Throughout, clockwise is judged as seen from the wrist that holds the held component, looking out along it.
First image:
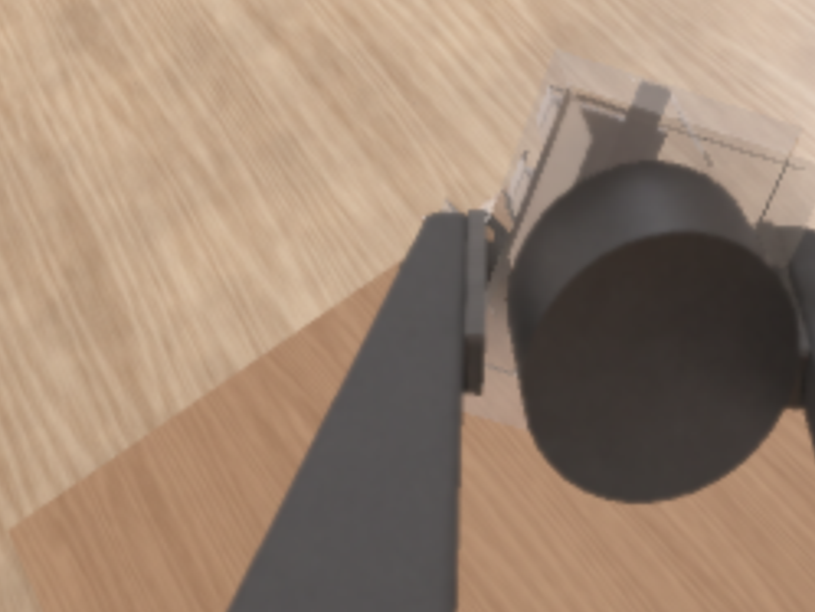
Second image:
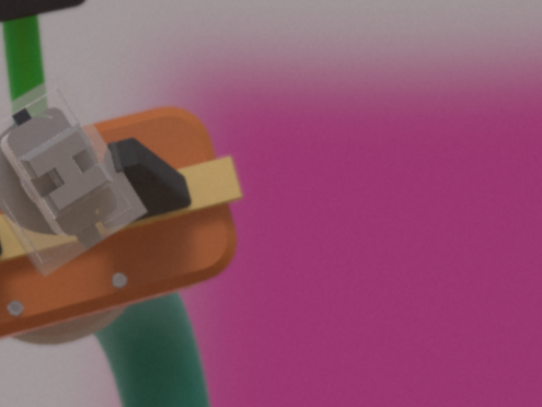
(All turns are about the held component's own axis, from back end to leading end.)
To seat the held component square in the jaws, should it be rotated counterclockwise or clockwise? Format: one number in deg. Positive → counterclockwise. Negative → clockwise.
17
